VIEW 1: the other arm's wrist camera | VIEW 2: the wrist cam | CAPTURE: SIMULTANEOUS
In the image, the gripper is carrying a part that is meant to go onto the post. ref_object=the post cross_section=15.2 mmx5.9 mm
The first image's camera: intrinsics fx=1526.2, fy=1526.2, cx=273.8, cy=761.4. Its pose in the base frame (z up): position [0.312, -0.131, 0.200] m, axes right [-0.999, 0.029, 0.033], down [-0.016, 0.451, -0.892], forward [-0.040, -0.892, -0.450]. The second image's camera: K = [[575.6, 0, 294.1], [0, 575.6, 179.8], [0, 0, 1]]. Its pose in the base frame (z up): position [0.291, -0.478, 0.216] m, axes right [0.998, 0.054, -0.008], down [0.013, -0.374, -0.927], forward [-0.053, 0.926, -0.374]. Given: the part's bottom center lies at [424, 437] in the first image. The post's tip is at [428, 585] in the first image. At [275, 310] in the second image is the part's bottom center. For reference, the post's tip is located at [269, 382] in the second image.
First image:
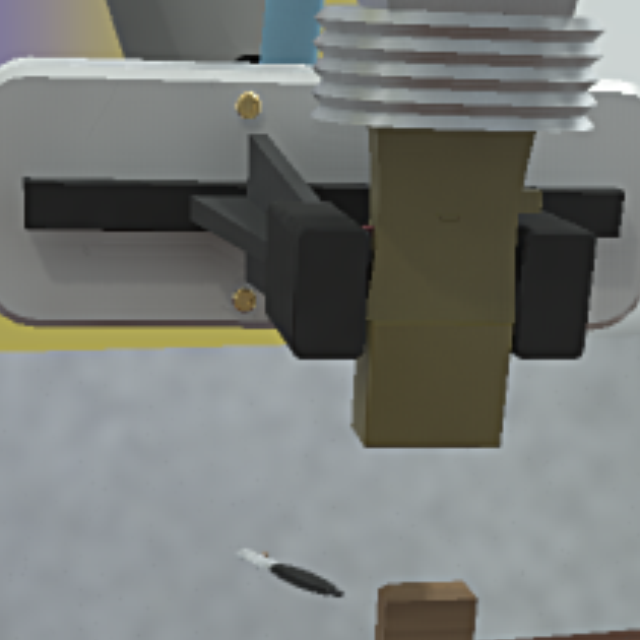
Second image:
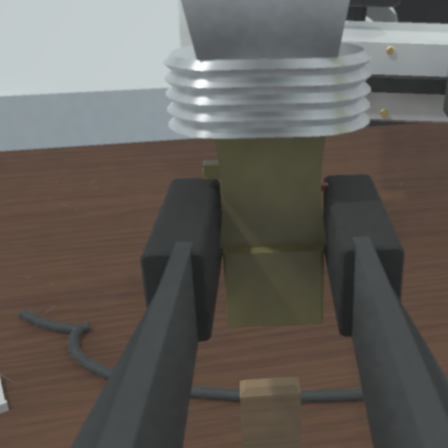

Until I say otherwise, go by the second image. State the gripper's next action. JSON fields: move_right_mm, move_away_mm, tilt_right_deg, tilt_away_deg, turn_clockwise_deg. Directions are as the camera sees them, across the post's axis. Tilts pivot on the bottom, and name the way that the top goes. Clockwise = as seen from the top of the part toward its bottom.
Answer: {"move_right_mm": -1.8, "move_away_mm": 2.9, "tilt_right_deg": 0, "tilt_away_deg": -1, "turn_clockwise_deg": -3}
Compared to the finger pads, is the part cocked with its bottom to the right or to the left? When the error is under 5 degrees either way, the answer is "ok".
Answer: ok
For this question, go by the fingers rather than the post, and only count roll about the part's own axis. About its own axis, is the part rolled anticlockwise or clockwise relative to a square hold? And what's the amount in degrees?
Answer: 0.0 degrees
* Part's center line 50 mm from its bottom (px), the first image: [454, 89]
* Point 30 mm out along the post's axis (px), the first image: [443, 399]
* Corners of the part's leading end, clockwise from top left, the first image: [349, 426], [482, 427], [501, 449], [363, 449]
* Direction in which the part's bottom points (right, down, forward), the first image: [-0.04, 0.89, 0.46]
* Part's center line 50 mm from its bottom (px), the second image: [269, 99]
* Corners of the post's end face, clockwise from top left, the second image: [245, 379], [293, 376], [294, 384], [245, 388]
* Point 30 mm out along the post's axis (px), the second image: [266, 279]
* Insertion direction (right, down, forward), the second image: [0.01, 0.93, 0.37]
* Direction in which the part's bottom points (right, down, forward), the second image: [0.01, 0.93, 0.36]
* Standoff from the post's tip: 0.0234 m
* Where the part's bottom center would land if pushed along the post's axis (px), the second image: [277, 390]
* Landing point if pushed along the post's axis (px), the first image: [413, 579]
